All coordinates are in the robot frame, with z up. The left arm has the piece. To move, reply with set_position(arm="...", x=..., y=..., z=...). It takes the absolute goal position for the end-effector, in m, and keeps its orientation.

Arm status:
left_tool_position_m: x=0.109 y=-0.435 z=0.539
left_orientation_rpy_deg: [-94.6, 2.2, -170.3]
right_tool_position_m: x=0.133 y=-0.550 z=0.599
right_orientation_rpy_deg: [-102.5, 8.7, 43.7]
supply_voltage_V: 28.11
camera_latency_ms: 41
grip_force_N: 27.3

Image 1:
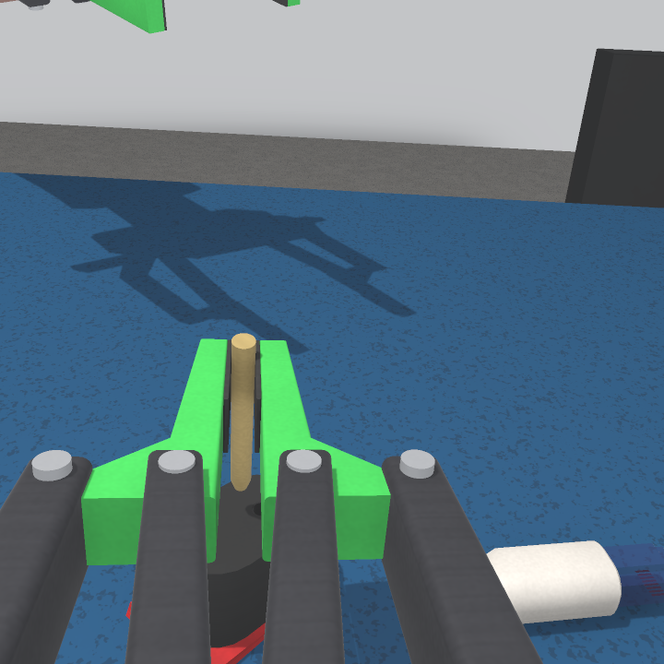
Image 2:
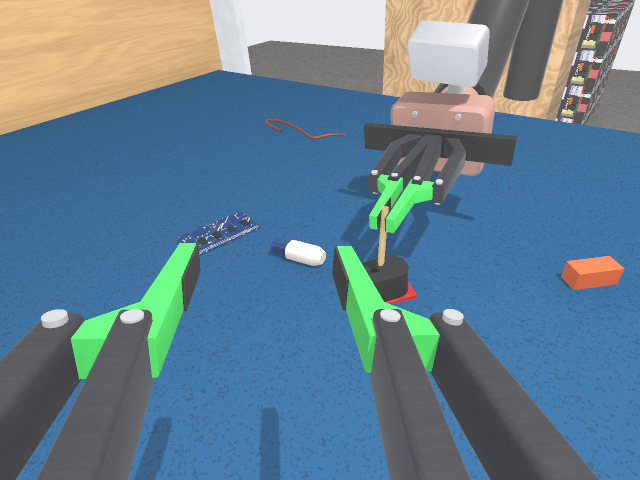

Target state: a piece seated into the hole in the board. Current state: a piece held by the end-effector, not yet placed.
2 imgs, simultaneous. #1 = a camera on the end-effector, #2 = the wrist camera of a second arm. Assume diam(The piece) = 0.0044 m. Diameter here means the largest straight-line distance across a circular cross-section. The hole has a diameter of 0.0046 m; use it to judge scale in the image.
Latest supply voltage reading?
28.11 V
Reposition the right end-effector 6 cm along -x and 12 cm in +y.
set_position(arm="right", x=0.073, y=-0.430, z=0.599)
